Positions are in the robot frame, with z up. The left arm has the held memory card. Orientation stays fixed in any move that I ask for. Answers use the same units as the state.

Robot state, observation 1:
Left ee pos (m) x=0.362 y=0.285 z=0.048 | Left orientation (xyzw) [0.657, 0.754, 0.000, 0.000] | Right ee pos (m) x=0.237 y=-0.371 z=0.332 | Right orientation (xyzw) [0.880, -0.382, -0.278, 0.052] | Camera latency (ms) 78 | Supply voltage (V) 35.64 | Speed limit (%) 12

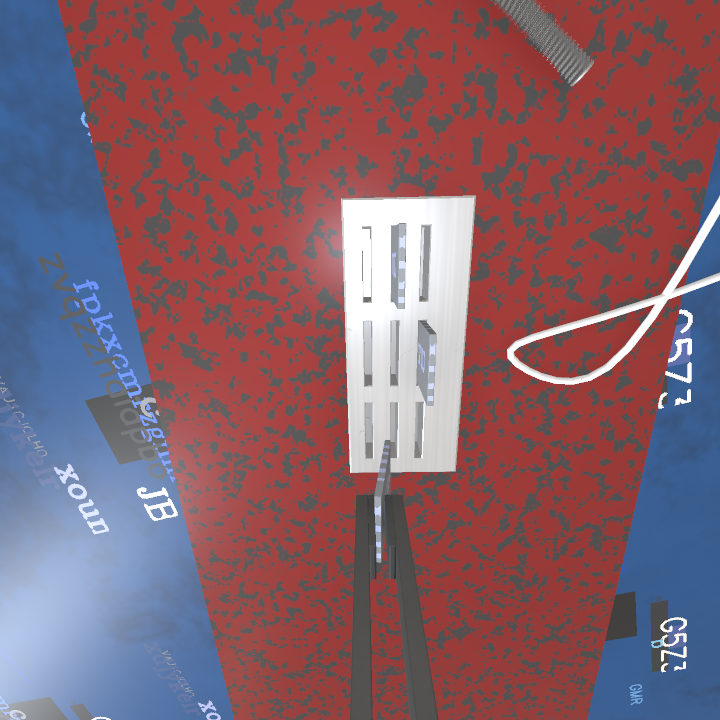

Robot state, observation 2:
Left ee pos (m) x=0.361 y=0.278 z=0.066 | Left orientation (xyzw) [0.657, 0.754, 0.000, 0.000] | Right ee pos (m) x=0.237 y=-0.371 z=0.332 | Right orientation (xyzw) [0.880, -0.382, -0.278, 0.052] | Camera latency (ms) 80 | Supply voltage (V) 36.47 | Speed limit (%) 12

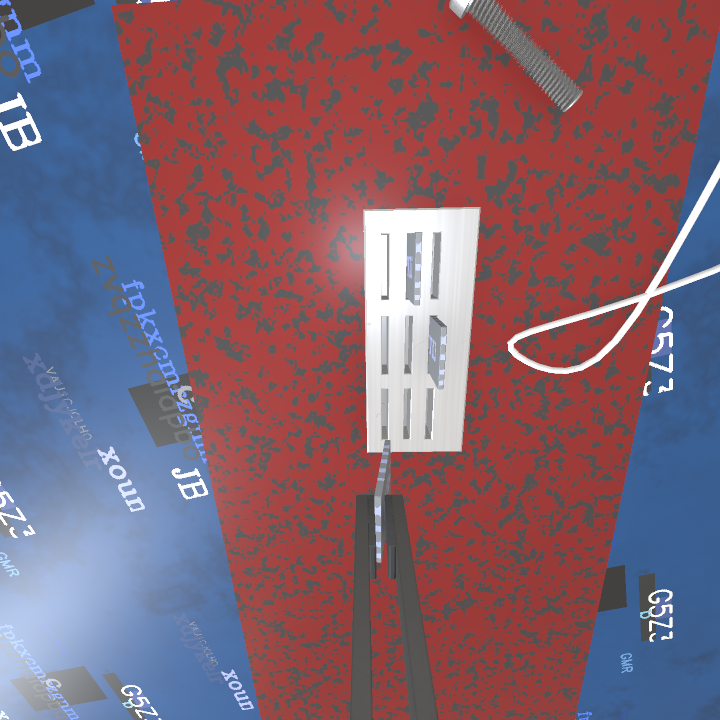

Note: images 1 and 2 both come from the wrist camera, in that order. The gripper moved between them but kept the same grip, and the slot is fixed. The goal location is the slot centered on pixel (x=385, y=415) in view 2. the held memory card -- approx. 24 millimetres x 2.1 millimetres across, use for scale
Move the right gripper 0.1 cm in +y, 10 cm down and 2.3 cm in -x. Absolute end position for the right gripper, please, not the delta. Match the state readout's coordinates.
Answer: x=0.214 y=-0.370 z=0.232

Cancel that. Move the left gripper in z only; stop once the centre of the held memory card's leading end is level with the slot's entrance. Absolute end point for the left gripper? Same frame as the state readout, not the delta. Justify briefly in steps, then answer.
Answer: Now at x=0.361 y=0.278 z=0.066
Move by x=0.000 y=0.000 z=-0.026
x: 0.361 + 0.000 = 0.361
y: 0.278 + 0.000 = 0.278
z: 0.066 - 0.026 = 0.040
=> x=0.361 y=0.278 z=0.040
